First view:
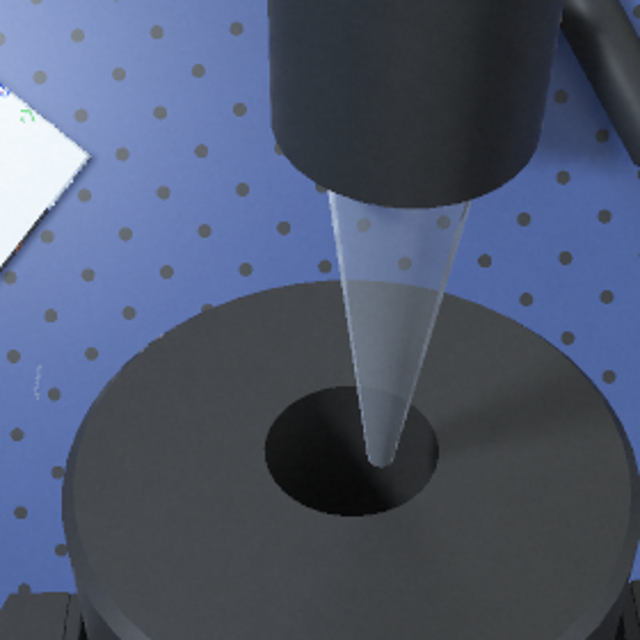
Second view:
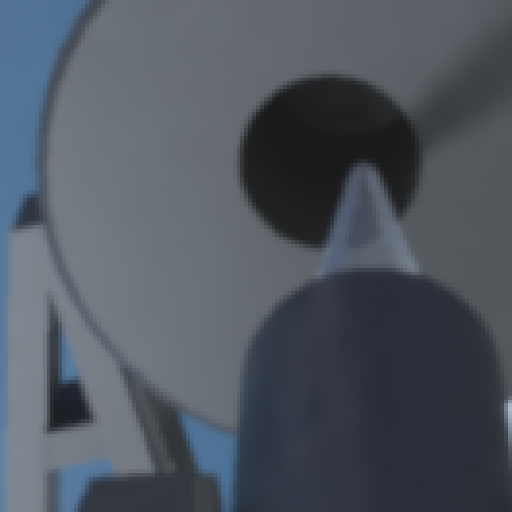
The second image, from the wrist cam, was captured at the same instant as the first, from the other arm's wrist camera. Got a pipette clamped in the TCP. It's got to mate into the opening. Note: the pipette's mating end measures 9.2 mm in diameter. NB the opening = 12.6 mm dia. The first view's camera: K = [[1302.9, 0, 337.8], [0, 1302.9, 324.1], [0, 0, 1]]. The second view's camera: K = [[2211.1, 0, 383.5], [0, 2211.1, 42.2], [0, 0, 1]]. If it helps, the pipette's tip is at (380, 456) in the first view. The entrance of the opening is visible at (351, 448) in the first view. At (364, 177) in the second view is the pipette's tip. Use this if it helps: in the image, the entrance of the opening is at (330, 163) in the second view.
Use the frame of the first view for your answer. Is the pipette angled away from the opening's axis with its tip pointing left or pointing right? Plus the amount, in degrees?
left, 1°
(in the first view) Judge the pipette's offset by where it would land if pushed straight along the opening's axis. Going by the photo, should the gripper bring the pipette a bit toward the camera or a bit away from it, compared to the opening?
A bit away from the camera, 1.3 mm.
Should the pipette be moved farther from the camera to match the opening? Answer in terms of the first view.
Yes
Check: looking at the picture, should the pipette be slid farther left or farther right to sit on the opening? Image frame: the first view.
Farther left
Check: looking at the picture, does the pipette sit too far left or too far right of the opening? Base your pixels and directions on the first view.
Too far right
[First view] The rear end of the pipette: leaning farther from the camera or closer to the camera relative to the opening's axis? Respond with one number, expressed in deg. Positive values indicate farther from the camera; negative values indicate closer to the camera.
-6
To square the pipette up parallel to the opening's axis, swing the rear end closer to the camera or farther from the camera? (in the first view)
farther
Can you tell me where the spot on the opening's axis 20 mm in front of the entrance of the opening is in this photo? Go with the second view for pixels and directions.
(315, 257)
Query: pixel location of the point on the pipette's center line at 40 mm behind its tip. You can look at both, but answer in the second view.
(375, 470)
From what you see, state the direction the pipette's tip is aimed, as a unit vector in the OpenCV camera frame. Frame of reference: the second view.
[-0.02, -0.31, 0.95]
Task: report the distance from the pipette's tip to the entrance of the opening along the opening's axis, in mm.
0.6 mm
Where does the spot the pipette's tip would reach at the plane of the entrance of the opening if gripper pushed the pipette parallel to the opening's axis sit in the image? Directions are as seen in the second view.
(364, 174)
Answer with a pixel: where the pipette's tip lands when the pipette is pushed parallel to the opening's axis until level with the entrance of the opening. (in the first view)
(380, 462)
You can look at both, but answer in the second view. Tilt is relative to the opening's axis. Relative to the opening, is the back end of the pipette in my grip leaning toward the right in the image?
Yes
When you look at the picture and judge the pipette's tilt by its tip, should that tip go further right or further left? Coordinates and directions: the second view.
The tip should go further right.
